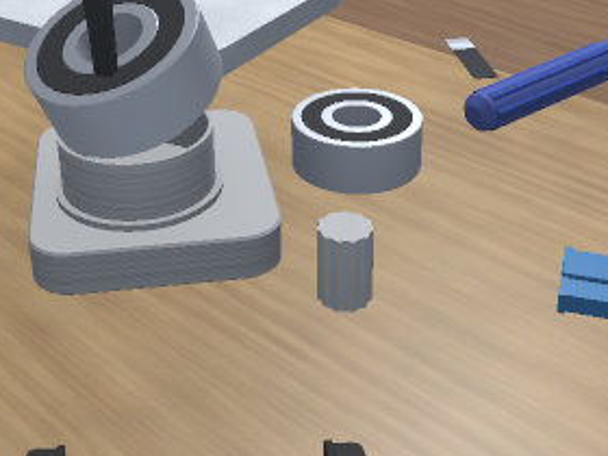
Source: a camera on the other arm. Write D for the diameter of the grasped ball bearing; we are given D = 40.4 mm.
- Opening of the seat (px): (134, 125)
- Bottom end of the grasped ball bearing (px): (137, 89)
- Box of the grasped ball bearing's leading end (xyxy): [54, 28, 222, 157]
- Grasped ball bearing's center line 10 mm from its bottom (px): (120, 57)
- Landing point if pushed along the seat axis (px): (147, 214)
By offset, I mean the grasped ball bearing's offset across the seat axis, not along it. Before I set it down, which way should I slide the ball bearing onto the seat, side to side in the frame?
Left
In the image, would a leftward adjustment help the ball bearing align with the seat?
Yes
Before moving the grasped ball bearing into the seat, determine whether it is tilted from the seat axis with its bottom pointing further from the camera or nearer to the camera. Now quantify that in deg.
Further, 16 degrees
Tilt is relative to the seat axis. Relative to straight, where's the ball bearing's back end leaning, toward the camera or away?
It's leaning toward the camera.
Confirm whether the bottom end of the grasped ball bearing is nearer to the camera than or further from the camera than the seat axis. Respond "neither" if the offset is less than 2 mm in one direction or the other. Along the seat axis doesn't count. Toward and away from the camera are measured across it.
Nearer
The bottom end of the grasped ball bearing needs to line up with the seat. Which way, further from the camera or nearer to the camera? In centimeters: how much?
Further, 4.67 cm
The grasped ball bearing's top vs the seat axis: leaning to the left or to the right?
Left
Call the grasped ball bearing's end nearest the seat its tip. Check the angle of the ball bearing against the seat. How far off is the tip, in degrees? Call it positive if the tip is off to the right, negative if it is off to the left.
+18°
